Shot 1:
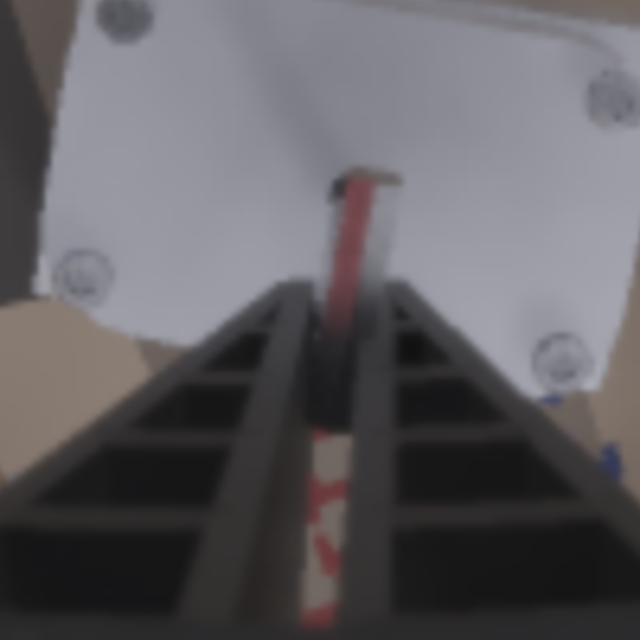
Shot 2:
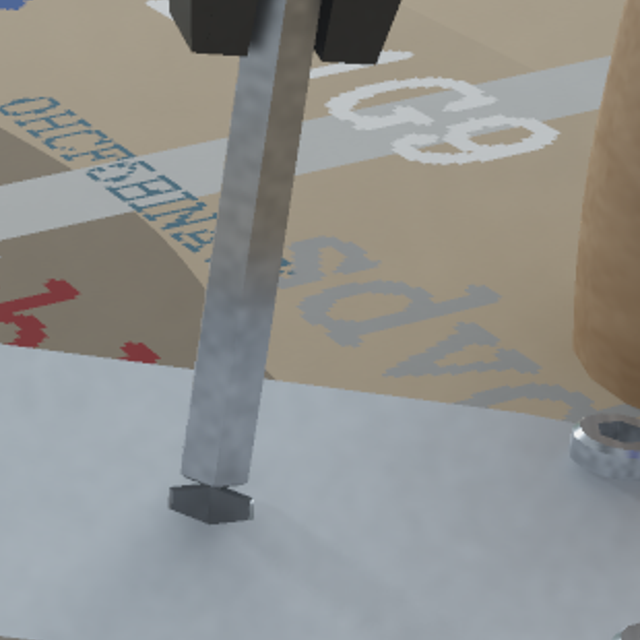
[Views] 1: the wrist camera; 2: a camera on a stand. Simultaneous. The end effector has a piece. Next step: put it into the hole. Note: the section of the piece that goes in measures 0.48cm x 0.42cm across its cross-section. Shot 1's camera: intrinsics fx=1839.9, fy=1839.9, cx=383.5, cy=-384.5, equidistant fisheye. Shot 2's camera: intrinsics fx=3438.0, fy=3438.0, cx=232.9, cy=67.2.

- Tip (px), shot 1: (349, 217)
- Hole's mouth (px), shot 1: (352, 196)
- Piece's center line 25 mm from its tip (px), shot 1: (343, 290)
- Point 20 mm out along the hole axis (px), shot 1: (348, 251)
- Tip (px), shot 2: (213, 474)
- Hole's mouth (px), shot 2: (211, 503)
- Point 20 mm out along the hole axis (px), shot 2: (256, 198)
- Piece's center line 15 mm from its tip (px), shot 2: (247, 249)
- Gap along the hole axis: 1.0 mm
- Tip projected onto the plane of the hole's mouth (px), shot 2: (211, 488)
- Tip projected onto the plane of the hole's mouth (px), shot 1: (349, 214)

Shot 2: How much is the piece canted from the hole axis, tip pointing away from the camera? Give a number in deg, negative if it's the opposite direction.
0.4

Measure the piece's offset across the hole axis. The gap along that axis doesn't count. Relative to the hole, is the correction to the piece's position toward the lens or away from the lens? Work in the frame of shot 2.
Toward the lens
